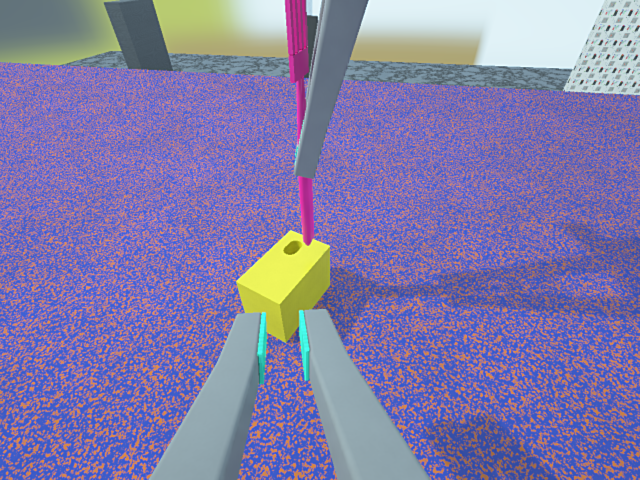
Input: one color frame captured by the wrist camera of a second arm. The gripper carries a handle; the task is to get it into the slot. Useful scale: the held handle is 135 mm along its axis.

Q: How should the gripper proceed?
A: Roll the handle 15° clockwise, as seen from its top. Move the handle 10.8 mm left and 8.6 mm away from the camera. Then push it straight in.
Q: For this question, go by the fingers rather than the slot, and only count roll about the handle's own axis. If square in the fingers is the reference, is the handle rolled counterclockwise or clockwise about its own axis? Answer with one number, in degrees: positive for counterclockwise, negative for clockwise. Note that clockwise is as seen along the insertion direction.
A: -18
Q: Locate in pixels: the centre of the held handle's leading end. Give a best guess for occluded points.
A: (308, 242)
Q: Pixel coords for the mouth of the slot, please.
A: (292, 247)
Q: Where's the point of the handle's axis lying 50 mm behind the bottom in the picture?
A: (305, 172)
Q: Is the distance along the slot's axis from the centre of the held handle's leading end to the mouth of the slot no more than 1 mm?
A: No
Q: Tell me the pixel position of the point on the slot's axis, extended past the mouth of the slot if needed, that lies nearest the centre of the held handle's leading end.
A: (291, 235)
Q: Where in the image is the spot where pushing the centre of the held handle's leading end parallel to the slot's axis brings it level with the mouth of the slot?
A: (309, 254)
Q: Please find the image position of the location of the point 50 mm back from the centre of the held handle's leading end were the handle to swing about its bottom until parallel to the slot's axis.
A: (305, 172)
